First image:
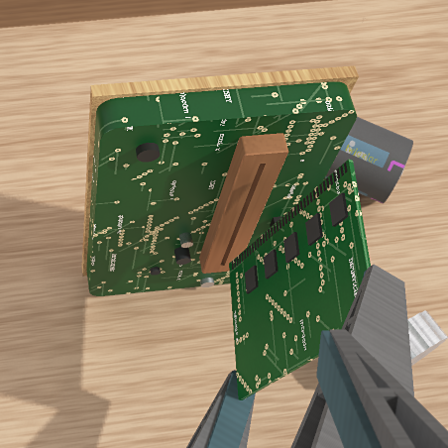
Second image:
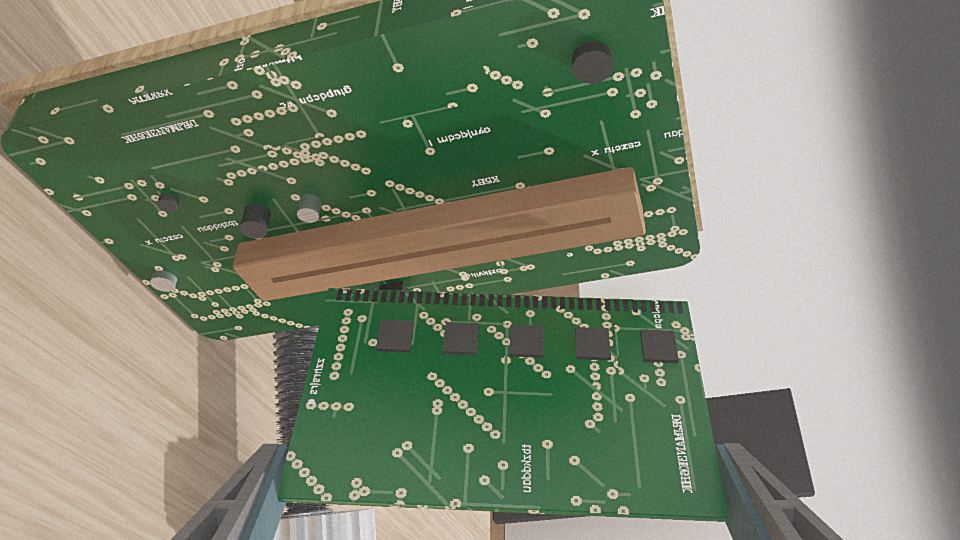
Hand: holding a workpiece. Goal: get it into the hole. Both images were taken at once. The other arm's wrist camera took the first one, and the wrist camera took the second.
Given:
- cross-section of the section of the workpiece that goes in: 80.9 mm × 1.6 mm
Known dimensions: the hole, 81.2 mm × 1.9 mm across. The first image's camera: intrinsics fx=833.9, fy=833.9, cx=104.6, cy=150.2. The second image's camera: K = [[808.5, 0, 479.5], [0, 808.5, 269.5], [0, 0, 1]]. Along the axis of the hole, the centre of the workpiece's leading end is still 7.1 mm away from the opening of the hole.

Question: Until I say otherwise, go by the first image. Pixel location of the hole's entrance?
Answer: (240, 220)
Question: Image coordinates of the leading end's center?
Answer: (284, 216)
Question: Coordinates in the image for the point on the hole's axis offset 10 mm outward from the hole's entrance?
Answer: (245, 245)
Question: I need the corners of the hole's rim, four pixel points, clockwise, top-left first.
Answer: (259, 166), (264, 165), (225, 264), (220, 264)
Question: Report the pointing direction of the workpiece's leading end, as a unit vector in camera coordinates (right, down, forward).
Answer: [0.02, -0.84, 0.54]
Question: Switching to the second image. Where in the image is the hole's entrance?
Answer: (431, 252)
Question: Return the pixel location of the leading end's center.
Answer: (506, 296)
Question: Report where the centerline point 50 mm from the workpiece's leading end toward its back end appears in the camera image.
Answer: (500, 495)
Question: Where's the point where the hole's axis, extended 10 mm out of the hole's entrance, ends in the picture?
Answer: (428, 288)
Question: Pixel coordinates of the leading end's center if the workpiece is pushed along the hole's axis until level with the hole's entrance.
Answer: (507, 271)
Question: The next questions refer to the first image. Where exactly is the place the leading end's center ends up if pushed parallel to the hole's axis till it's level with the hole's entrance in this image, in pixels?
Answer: (279, 199)
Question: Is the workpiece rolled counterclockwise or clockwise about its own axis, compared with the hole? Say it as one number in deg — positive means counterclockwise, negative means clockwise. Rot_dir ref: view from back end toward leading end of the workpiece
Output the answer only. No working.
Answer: -17
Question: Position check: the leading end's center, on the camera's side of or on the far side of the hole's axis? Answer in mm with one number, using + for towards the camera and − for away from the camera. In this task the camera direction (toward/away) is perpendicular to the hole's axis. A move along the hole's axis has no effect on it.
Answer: 10.3
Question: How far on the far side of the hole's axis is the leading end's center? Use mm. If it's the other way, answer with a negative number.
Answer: -10.3
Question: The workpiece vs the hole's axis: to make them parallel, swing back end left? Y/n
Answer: No
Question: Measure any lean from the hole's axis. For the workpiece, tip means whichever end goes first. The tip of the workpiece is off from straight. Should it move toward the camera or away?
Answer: toward
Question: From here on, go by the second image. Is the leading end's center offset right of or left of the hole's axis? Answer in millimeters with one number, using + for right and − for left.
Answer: 17.4
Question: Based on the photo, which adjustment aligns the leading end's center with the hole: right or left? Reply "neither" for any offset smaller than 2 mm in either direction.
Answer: Left
